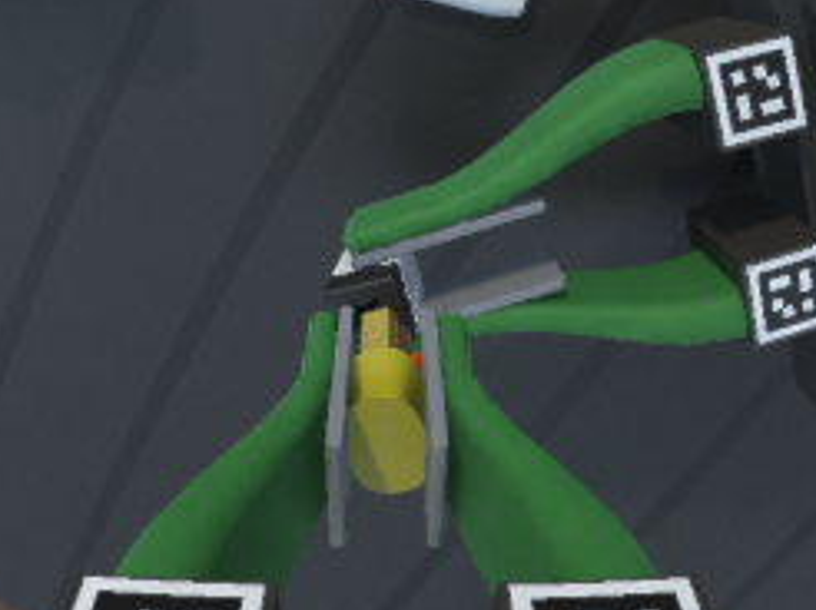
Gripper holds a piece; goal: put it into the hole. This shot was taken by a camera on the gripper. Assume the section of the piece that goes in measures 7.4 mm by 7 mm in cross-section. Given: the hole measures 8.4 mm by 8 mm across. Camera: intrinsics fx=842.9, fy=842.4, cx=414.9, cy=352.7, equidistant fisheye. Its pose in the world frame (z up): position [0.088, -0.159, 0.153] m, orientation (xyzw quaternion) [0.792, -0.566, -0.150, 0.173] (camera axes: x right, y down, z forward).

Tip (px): (387, 325)
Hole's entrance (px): (368, 318)
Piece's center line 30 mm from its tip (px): (386, 430)
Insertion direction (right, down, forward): [0.09, -0.46, 0.88]
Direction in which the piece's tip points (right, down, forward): [-0.03, -0.50, 0.87]
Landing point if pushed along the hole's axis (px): (387, 324)

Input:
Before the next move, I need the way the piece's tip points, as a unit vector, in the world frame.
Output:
[0.04, 0.08, -1.00]

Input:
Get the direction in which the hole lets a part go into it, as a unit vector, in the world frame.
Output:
[0.03, -0.05, -1.00]

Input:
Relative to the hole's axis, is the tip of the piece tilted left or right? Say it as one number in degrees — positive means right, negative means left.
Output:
-7

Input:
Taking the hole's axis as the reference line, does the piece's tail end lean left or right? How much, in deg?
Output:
Right, 7°
